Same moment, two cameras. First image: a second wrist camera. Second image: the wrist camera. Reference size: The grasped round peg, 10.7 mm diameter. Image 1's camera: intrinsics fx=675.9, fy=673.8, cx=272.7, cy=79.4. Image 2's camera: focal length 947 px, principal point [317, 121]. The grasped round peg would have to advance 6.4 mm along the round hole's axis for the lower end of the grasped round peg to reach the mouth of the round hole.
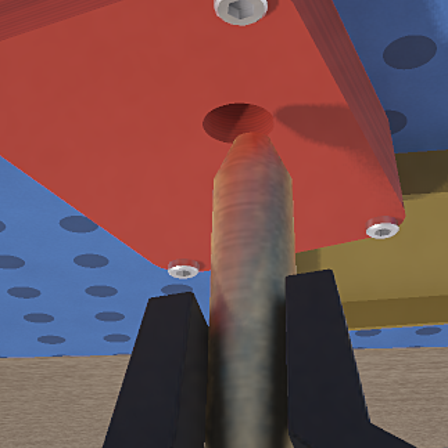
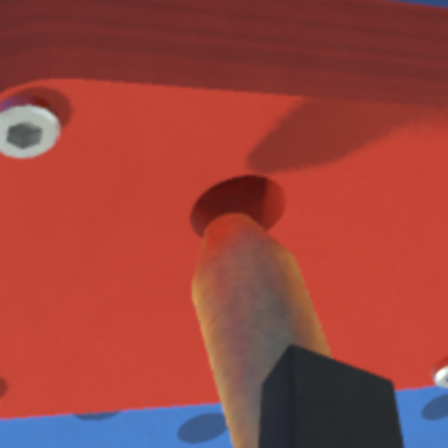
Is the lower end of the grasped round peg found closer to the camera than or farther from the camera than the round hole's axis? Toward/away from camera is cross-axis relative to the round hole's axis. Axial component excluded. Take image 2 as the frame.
Closer
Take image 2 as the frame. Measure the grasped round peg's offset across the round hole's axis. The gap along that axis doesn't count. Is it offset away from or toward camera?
Toward
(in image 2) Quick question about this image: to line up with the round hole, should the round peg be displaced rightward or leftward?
It should be displaced rightward.
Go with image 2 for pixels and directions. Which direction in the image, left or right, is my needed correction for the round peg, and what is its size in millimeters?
Right, 2 mm
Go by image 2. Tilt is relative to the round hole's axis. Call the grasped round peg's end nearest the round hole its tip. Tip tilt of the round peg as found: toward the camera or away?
As found, the tip is tilted 3° toward the camera.
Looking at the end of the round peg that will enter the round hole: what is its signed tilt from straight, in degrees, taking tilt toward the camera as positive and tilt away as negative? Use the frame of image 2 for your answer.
3°
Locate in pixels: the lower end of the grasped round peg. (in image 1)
[252, 141]
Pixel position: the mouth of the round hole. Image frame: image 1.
[238, 124]
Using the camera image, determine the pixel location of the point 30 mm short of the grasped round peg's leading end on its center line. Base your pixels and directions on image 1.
[253, 364]
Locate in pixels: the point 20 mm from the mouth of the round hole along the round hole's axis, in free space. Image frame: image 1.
[241, 246]
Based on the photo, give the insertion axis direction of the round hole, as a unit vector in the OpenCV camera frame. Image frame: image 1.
[-0.05, -0.79, 0.61]
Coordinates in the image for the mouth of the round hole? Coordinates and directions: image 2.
[238, 210]
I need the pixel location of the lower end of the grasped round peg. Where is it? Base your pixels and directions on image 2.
[228, 229]
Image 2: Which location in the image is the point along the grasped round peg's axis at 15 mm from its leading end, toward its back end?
[268, 352]
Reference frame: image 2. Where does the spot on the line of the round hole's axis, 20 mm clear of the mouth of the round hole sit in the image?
[287, 359]
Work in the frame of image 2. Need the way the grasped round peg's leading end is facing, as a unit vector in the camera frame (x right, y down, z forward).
[-0.31, -0.68, 0.66]
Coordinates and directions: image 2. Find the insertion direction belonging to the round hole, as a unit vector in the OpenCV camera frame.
[-0.29, -0.65, 0.70]
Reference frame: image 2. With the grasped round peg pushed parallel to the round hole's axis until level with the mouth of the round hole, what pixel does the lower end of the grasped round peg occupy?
[215, 186]
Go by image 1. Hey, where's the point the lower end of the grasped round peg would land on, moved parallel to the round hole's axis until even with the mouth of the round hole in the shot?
[251, 105]
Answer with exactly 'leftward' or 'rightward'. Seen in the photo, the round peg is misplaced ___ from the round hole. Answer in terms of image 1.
rightward
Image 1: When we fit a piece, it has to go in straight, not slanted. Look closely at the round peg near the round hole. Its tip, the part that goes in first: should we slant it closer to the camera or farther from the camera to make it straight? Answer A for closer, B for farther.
B
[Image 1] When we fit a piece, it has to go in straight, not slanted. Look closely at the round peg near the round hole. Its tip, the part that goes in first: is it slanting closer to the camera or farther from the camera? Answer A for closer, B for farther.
A
